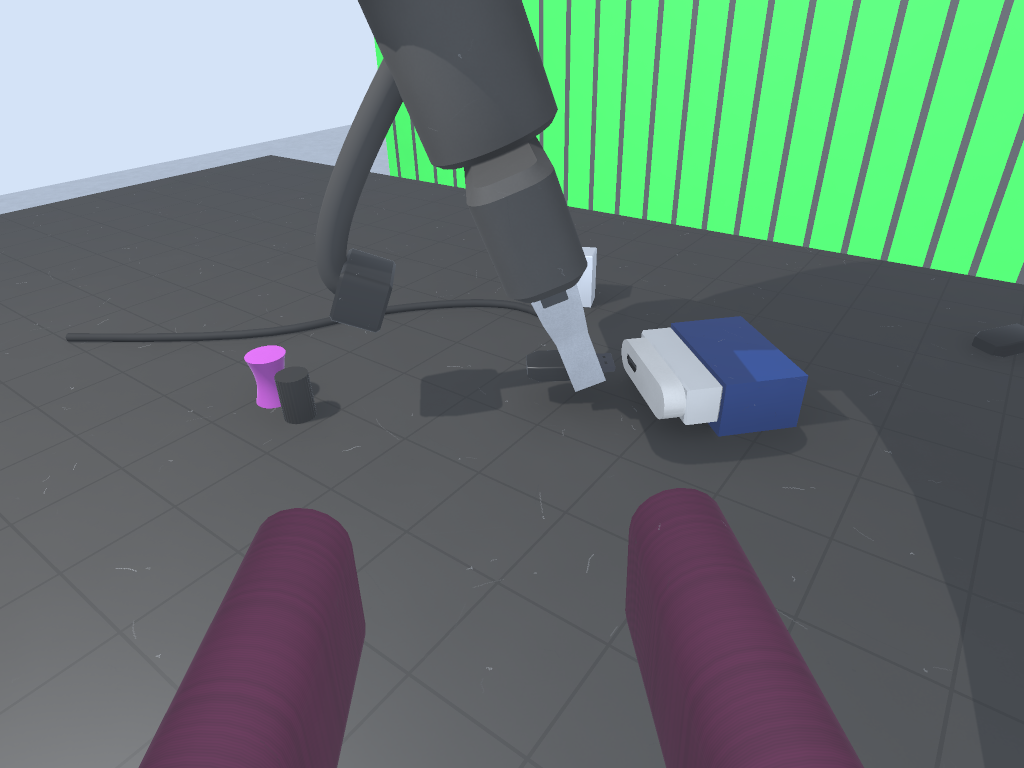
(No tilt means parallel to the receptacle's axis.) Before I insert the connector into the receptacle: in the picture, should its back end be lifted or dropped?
Dropped
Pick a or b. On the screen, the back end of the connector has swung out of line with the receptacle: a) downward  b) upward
b
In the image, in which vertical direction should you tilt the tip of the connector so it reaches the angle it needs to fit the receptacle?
Up
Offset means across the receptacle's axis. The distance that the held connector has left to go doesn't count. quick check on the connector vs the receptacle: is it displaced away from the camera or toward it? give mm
toward the camera, 3.0 mm
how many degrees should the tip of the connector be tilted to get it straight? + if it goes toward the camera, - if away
-7°
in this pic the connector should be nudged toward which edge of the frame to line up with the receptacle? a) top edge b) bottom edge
b
